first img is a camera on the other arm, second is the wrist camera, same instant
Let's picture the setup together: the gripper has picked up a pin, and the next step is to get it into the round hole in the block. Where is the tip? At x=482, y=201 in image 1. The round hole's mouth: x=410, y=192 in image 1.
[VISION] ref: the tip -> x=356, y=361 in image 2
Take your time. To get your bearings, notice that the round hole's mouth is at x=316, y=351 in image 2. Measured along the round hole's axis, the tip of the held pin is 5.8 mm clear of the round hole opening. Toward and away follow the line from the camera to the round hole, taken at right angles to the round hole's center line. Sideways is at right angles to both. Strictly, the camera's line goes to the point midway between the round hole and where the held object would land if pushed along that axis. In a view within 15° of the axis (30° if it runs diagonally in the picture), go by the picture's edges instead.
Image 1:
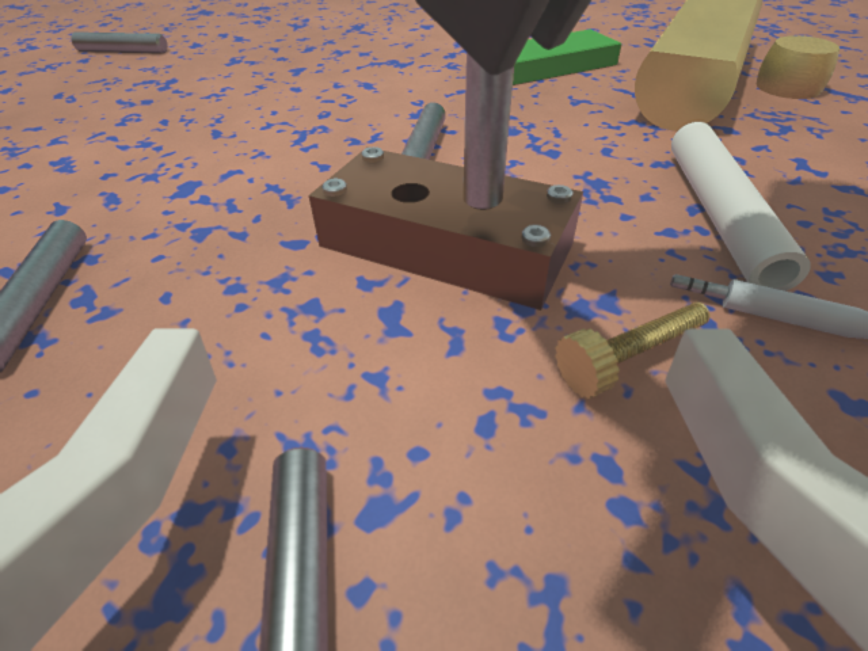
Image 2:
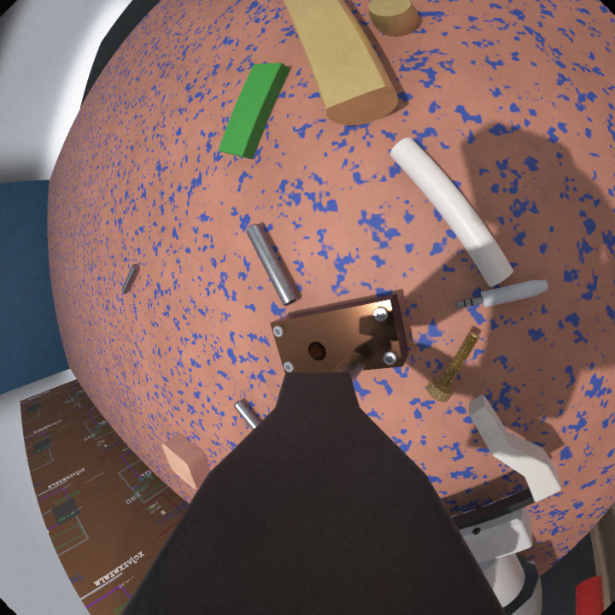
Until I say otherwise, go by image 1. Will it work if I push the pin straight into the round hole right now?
No. Shift the pin 0.019 m left and 0.015 m to the far side. Then push it straight in.
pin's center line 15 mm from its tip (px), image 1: x=485, y=145
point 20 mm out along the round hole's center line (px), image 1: x=406, y=123
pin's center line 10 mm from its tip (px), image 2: x=349, y=369
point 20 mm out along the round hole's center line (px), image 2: x=297, y=365
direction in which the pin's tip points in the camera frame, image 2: [0.49, -0.21, 0.85]
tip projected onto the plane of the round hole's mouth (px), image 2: x=360, y=356
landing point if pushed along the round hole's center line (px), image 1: x=481, y=221
